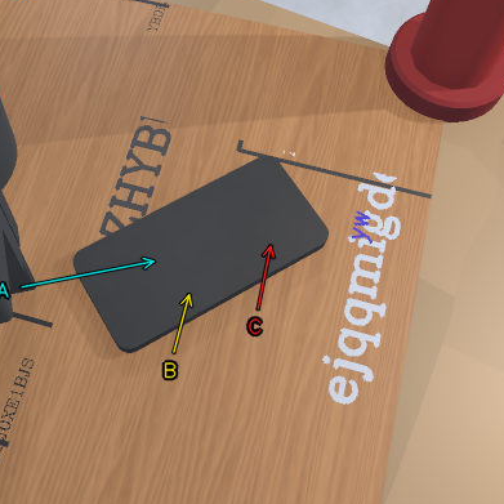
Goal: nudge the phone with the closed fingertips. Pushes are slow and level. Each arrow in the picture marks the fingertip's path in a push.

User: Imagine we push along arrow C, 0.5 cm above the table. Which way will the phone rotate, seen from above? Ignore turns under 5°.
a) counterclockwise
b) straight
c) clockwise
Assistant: a
